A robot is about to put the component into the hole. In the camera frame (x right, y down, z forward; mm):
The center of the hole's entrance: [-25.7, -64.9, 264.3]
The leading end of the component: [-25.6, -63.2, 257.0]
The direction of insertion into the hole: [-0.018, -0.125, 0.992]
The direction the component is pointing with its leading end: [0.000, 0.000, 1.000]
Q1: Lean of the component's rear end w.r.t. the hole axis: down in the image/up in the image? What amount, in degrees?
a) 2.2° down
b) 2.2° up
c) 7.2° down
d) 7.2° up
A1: d
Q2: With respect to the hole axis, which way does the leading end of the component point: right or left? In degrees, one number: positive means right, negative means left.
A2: 1.0
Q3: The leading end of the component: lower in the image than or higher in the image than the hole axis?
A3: Lower
